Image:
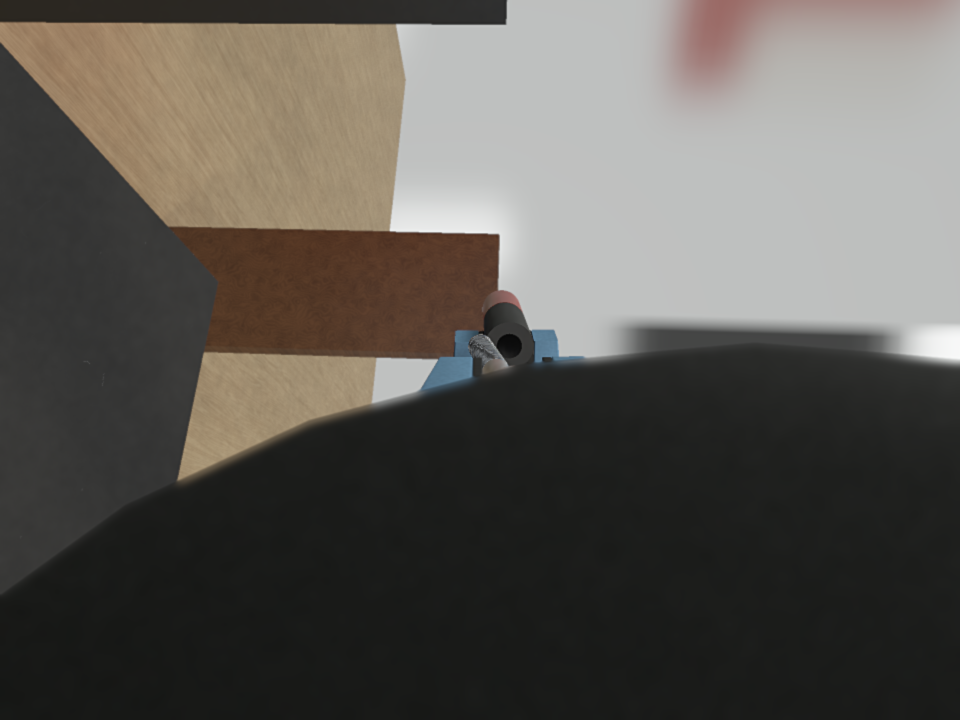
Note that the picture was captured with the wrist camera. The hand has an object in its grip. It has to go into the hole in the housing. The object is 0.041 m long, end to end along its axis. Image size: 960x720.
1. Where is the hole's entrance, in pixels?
(509, 346)
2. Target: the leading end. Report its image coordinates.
(479, 345)
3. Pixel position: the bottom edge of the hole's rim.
(509, 358)
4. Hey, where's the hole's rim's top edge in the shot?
(509, 333)
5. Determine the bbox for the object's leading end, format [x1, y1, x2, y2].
[468, 334, 491, 357]
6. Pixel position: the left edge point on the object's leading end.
(467, 346)
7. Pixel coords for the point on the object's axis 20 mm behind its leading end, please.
(494, 370)
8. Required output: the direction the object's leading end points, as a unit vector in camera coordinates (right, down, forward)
[-0.15, -0.29, 0.95]
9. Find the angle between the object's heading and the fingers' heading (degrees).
9 degrees
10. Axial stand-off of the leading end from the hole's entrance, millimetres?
Unclear when looking along the axis: roughly 0 to 9 mm. A look from the side would help.
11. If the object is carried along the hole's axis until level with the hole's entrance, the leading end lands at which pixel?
(479, 345)
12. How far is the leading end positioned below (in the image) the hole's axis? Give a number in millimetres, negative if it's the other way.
0
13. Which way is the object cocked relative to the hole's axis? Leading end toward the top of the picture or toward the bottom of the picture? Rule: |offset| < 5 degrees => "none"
none
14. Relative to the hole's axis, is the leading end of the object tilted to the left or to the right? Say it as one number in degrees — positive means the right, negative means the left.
-9
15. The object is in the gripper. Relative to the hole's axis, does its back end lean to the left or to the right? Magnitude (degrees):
right, 9 degrees
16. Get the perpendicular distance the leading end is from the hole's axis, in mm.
7 mm
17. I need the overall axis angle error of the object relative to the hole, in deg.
9 degrees
